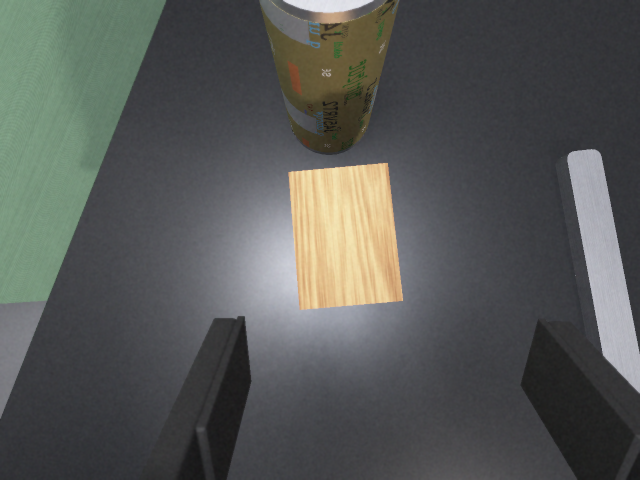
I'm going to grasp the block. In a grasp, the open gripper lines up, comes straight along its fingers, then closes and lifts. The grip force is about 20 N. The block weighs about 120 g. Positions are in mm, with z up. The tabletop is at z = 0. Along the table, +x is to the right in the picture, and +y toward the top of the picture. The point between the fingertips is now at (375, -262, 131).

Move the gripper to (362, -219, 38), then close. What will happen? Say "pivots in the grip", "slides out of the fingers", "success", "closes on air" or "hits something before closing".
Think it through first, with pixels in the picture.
Open fingertips: (262, 237) and (410, 237)
Their height above the table: 38 mm
Way in: clear.
The fingers overlap it by 47 mm from their tips.
Width at the pads: 46 mm
Once gripped, the pads press on it head-on.
Weight: about 120 g
Center of mass: (341, 243)
The pads can hold that.
Answer: success

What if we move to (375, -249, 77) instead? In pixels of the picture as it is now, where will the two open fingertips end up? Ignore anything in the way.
(275, 296) and (461, 297)

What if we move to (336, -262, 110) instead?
(148, 338) and (379, 340)
